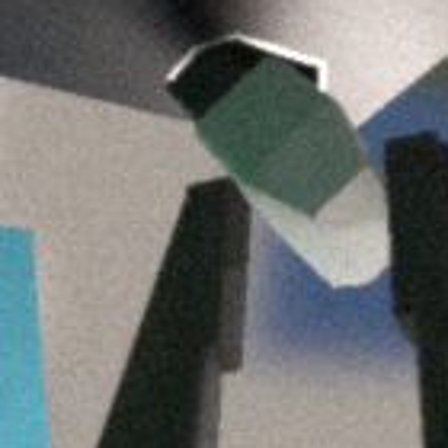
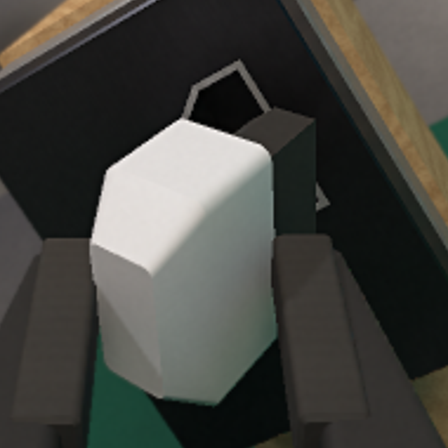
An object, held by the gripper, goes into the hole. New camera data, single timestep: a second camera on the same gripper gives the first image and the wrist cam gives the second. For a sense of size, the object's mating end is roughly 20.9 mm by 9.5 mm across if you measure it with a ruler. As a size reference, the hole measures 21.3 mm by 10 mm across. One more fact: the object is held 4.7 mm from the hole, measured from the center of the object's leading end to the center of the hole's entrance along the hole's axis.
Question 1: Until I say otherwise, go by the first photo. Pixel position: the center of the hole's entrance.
[258, 73]
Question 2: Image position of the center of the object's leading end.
[226, 108]
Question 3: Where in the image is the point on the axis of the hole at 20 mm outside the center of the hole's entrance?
[286, 196]
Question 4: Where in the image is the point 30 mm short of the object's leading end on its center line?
[362, 225]
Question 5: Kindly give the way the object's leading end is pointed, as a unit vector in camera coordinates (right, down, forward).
[-0.55, -0.54, 0.64]
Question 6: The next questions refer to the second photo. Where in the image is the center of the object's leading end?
[284, 179]
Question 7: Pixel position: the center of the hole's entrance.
[247, 152]
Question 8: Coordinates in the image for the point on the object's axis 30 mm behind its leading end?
[131, 317]
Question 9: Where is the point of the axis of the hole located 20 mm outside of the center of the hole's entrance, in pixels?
[234, 222]
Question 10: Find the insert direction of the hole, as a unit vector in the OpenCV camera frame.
[0.16, -0.25, 0.96]
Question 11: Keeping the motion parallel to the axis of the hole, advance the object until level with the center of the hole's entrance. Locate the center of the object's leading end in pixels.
[285, 165]
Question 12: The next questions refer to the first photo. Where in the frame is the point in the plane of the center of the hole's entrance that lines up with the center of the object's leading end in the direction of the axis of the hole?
[221, 81]
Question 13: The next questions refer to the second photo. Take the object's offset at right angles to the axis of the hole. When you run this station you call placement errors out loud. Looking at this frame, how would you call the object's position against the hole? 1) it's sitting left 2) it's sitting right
2
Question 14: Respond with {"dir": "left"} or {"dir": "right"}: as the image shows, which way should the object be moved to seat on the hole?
{"dir": "left"}
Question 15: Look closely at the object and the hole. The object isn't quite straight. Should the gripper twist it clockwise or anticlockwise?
anticlockwise
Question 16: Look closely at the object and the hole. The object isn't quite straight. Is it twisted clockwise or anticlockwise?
clockwise
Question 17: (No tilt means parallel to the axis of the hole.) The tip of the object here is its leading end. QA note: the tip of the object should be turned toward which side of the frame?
Left
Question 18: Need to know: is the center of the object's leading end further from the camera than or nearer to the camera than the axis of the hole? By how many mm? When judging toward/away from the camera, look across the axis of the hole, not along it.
further, 0.9 mm
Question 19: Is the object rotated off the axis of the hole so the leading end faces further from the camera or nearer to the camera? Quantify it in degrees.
nearer, 14°
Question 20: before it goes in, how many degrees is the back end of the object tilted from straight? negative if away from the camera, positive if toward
-14°
